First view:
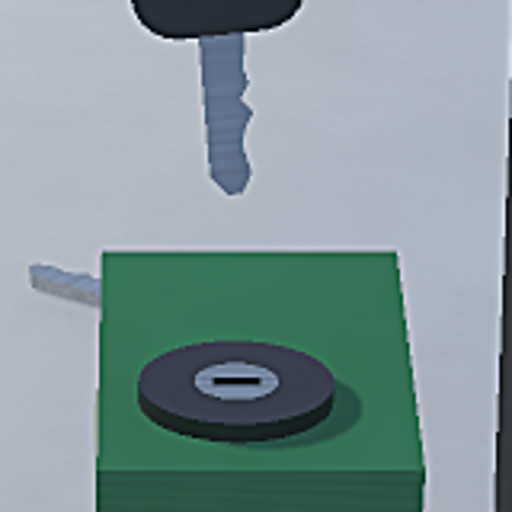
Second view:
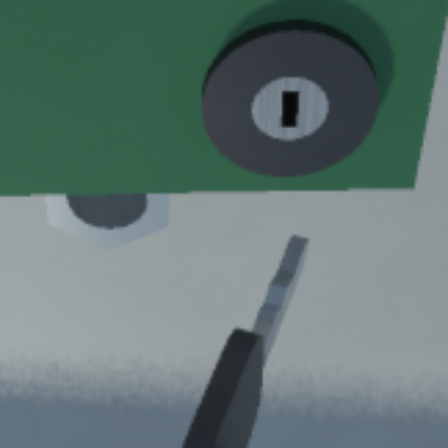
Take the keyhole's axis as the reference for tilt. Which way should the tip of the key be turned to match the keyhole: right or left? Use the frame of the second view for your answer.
Left
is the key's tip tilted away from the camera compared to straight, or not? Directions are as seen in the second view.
no
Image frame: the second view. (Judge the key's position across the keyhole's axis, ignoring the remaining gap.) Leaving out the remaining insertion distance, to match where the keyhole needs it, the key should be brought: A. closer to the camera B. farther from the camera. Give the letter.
A
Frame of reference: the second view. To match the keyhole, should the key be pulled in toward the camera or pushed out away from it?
Pulled in
